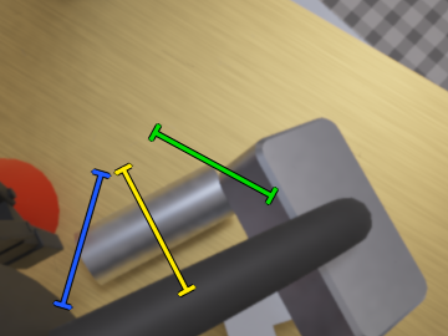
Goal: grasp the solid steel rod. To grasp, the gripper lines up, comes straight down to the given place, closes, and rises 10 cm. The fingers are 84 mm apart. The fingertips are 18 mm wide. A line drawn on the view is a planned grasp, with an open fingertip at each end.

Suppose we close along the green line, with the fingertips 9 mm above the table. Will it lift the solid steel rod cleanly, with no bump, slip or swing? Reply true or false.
false
